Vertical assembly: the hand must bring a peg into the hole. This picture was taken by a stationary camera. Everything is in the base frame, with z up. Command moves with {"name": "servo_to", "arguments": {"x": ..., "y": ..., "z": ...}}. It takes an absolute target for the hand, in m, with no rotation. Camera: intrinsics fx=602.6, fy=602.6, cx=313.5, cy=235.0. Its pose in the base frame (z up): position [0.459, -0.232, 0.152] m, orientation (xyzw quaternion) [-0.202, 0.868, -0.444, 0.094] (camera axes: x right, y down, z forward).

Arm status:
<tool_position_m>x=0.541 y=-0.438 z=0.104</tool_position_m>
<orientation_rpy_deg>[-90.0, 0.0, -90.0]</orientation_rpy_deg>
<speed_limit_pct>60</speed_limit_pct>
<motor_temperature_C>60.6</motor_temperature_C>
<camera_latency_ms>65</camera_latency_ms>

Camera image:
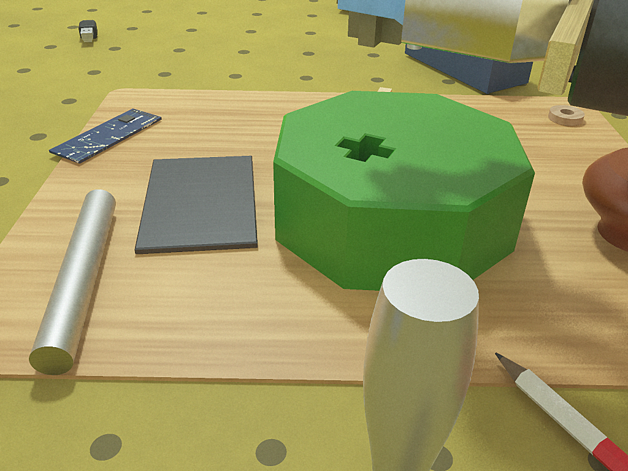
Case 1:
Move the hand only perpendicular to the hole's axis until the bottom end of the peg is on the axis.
{"name": "servo_to", "arguments": {"x": 0.542, "y": -0.437, "z": 0.104}}
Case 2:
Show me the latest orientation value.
[-90.0, 0.0, -90.0]
